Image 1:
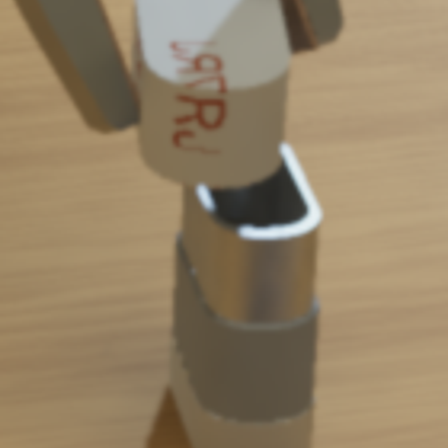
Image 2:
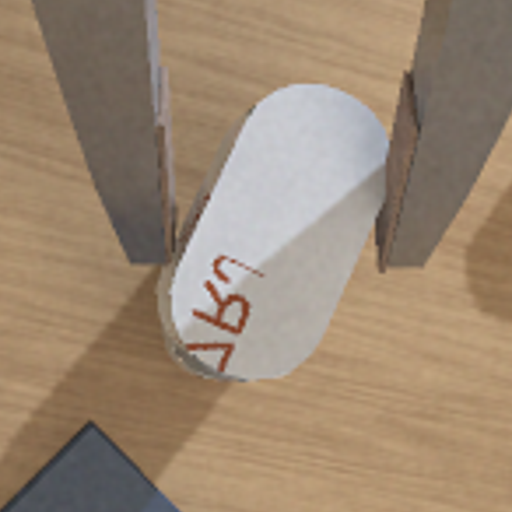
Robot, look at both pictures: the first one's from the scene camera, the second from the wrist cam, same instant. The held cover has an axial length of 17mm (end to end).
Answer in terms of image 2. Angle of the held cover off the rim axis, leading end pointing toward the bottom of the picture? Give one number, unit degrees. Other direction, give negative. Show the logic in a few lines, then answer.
Leading end at [258, 233]
10 mm back along its center line: [273, 231]
If it were straight, that would be at [275, 225]
The difference has a component of 6.0 px toward the bottom of the picture
At about 7.32 px/mm, that's 6.0 / 7.32 = 0.8 mm
Its tail end leans asin(0.8 / 10) = 5° that way, so its leading end points toward the top of the picture
Answer: -5

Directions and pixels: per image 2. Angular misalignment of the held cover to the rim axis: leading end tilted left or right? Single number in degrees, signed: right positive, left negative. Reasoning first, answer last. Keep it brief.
Leading end at [258, 233]
10 mm back along its center line: [273, 231]
If it were straight, that would be at [275, 225]
The difference has a component of 2.1 px left
At about 7.15 px/mm, that's 2.1 / 7.15 = 0.3 mm
Its tail end leans asin(0.3 / 10) = 2° that way, so its leading end points right
Answer: +2

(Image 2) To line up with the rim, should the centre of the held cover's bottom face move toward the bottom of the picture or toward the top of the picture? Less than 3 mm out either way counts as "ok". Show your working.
Leading end at [258, 233], rim at [280, 267]
Gap along the axis ≈ 10.2 mm
Pushed straight on, it lands at [242, 240]
Its miss has a component of 25.3 px toward the top of the picture
Scale that way ≈ 6.44 px/mm
Offset = 25.3 / 6.44 = 3.9 mm
Answer: down

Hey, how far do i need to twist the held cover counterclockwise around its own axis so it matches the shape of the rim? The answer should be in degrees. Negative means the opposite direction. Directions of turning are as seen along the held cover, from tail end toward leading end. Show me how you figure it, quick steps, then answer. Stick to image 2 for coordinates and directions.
Across its leading end, its midline runs from [200, 359] to [314, 111]
Matched to the rim, that would run from [213, 364] to [302, 105]
So it's rolled about 6° clockwise
Answer: +6

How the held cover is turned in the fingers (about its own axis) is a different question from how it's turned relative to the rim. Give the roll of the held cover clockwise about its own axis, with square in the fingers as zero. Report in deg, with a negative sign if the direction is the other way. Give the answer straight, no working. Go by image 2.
+24
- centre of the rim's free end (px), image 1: [250, 182]
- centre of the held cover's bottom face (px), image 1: [205, 119]
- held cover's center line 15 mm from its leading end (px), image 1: [210, 30]
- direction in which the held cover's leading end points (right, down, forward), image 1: [0.02, 0.80, 0.60]
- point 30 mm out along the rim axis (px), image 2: [339, 248]
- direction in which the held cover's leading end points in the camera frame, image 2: [-0.20, 0.01, 0.98]
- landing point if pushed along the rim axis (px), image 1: [202, 180]
